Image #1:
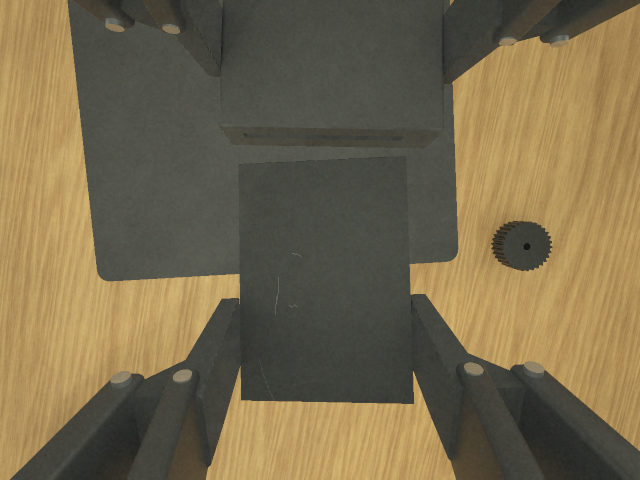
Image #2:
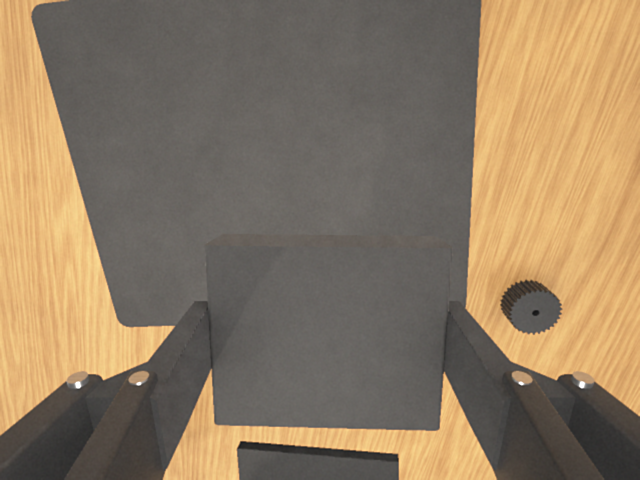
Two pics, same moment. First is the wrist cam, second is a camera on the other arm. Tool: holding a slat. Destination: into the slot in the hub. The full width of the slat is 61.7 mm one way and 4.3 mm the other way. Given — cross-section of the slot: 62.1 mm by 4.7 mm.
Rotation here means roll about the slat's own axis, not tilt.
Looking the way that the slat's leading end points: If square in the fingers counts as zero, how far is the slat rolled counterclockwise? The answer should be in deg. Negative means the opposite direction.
+6.7

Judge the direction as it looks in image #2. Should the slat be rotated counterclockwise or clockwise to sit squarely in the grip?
Counterclockwise
